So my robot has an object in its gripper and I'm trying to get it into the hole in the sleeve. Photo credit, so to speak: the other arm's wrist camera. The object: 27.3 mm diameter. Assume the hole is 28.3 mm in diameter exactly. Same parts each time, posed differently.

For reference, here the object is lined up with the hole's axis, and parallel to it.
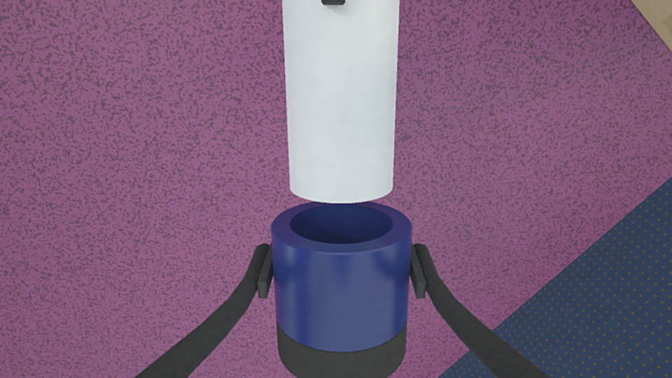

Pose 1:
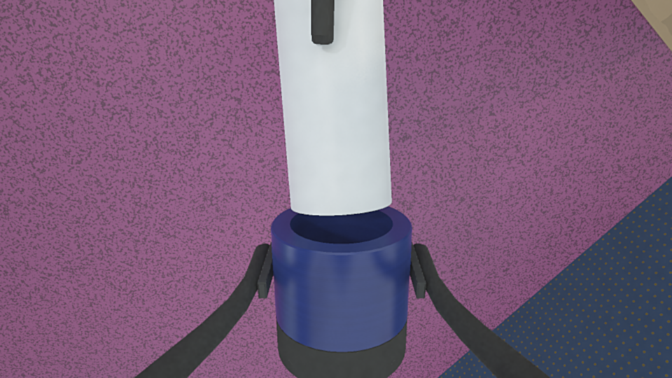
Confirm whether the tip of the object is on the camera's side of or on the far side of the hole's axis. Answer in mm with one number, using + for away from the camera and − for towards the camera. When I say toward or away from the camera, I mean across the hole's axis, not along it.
0.2

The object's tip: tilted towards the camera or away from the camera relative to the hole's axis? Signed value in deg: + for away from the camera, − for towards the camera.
-9

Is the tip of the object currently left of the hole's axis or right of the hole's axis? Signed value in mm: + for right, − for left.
0.0

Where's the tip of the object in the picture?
[341, 203]

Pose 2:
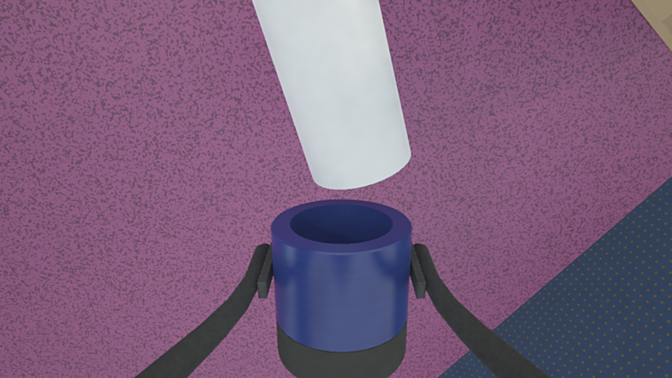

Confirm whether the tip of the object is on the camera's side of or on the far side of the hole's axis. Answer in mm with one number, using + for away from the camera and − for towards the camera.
3.3

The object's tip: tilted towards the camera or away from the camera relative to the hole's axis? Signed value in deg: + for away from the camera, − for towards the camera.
11

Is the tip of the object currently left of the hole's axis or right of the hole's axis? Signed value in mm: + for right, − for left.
5.3

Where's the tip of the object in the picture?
[360, 163]

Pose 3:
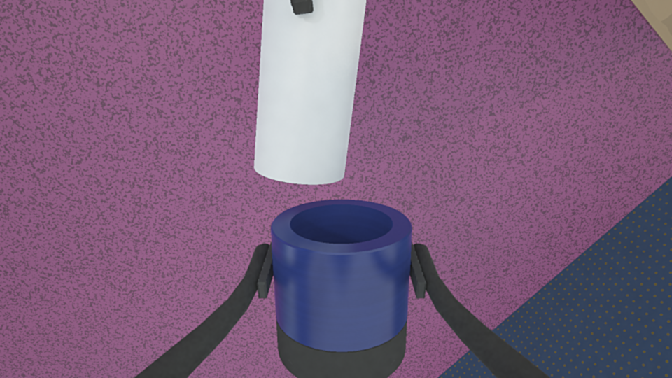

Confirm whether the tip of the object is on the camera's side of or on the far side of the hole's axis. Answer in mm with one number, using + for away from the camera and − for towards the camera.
16.7

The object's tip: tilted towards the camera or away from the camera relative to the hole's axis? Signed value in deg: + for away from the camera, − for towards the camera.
0

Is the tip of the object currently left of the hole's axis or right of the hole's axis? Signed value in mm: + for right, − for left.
-11.7

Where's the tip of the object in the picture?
[299, 170]

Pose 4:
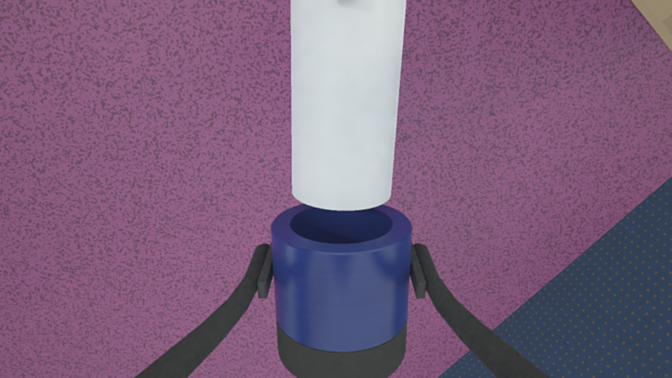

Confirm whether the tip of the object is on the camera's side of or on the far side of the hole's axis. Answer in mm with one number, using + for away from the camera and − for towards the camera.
3.4

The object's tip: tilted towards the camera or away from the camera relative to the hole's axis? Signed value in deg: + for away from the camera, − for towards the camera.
2

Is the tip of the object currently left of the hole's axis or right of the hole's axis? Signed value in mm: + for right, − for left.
0.0

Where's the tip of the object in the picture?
[341, 191]

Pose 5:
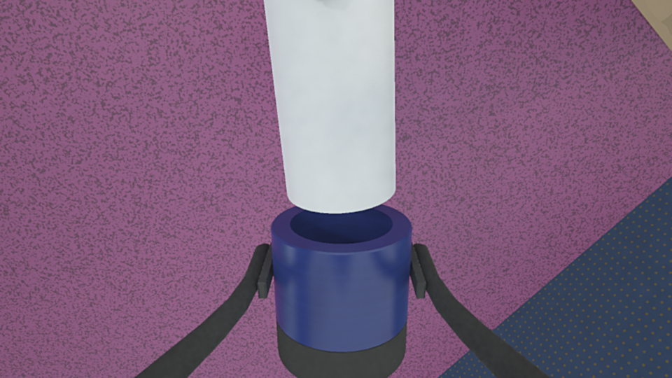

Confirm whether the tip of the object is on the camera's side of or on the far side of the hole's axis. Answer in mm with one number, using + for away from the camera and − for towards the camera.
-6.2

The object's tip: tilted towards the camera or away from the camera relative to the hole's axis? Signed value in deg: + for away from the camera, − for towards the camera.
6

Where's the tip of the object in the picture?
[341, 188]

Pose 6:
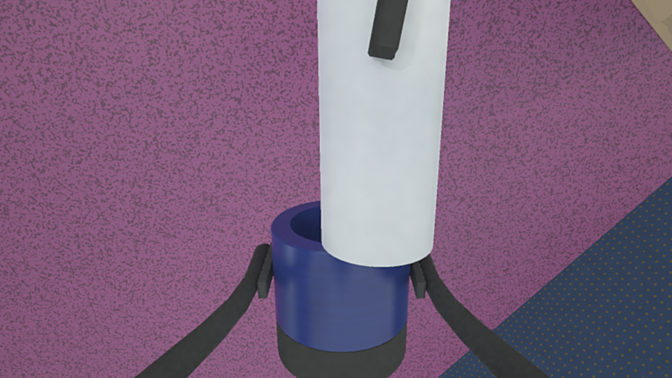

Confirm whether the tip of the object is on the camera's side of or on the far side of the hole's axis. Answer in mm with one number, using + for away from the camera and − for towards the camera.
-11.9

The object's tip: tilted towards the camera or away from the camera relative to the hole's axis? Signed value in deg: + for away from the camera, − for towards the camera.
0

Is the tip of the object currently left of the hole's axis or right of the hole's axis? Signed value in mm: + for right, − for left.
9.3

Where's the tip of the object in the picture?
[376, 240]

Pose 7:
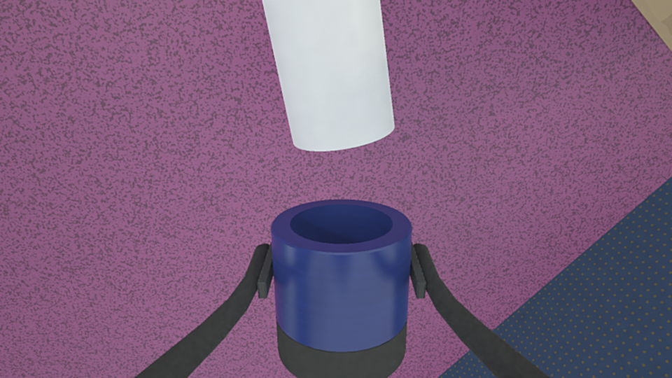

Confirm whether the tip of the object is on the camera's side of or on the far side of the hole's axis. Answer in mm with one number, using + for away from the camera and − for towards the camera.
4.1

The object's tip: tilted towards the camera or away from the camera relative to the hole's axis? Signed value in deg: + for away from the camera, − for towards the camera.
6

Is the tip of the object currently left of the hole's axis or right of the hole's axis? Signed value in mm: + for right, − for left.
0.6

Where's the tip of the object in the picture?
[343, 133]
